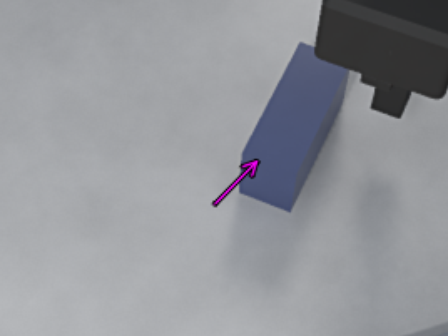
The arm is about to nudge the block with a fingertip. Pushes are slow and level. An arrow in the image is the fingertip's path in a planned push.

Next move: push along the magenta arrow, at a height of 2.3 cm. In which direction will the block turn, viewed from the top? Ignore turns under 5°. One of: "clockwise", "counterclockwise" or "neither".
neither
